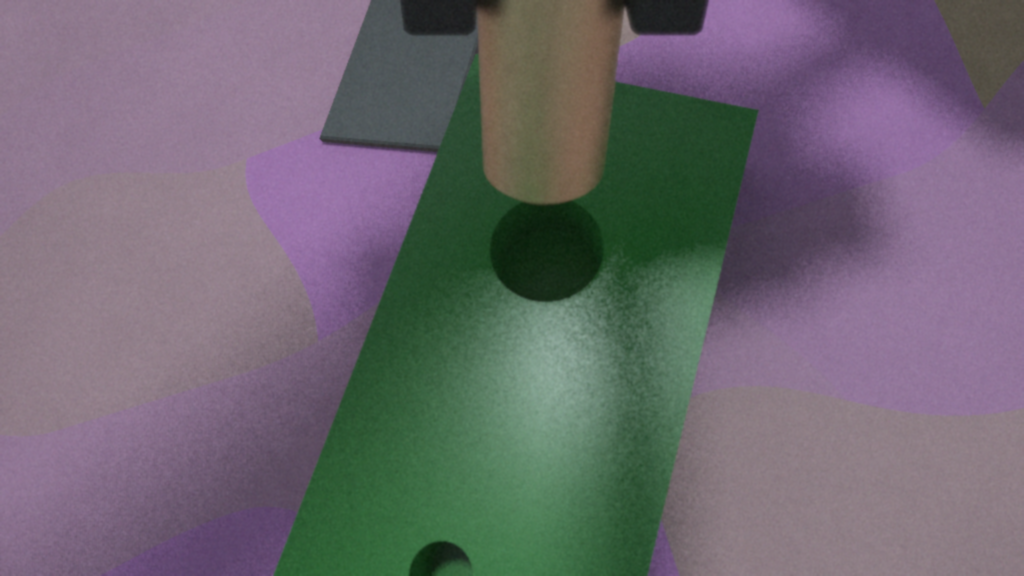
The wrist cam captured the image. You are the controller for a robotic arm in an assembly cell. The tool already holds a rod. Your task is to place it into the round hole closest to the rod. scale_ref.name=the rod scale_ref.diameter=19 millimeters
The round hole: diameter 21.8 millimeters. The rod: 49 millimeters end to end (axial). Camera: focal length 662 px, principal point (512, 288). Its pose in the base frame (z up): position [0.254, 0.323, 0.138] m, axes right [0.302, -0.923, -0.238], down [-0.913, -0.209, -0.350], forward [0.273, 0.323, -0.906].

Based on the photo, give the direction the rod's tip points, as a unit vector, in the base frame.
[-0.41, 0.10, -0.91]

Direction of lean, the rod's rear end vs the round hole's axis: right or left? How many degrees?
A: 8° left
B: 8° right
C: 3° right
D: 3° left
B

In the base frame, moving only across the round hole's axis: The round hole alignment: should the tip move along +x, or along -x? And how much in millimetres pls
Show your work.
Move right ≈ -1.3 mm, along [0.41, -0.90, -0.12]
Move to the far side ≈ -3.2 mm, along [0.91, 0.41, 0.06]
x: -1.3 × 0.41 + -3.2 × 0.91 = -3.4 mm
So: -x, 3.4 mm

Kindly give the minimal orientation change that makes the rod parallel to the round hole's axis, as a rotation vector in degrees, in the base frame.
[2, -24, -3]

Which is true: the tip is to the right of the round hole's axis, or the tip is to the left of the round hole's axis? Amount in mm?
Right, 1.3 mm

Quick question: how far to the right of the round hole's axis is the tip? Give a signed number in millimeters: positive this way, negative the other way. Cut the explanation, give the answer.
1.3

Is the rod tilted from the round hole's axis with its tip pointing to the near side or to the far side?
Near side

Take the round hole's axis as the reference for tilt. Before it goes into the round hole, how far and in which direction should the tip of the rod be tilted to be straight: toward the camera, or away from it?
23° away from the camera

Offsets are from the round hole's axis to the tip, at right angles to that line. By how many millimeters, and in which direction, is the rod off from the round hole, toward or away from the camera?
3.2 mm away from the camera

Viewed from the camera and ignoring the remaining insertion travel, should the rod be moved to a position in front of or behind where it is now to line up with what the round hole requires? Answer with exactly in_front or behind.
in_front

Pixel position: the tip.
(543, 174)

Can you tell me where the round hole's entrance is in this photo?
(546, 247)

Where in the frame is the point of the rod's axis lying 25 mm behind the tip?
(549, 22)

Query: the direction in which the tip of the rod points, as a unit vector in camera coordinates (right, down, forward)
[0.00, 0.67, 0.74]

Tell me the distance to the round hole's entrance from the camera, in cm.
12.7 cm

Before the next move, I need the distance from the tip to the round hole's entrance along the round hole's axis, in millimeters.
22.9 mm

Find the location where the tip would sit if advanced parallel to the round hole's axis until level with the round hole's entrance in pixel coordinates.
(550, 231)

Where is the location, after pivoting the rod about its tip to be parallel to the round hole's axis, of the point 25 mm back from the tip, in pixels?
(529, 77)

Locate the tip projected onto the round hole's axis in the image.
(537, 193)
